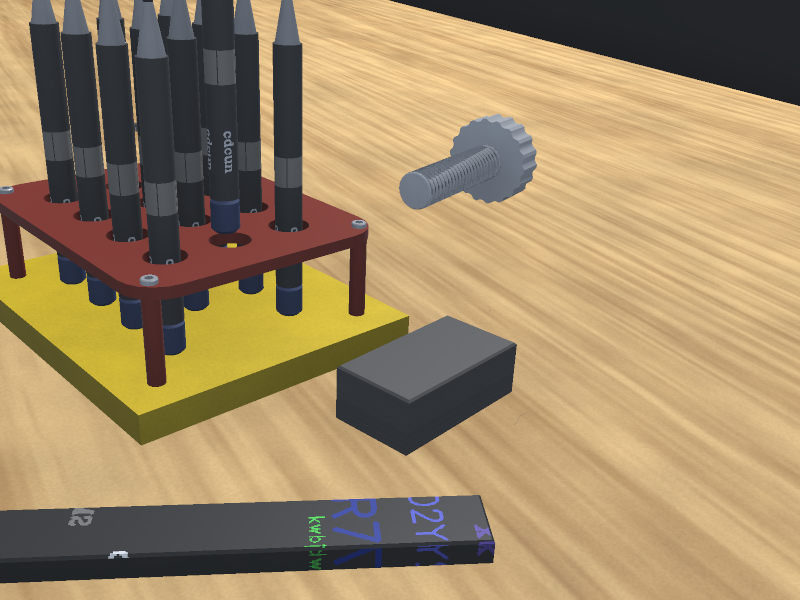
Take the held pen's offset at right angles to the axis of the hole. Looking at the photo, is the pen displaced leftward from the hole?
Yes
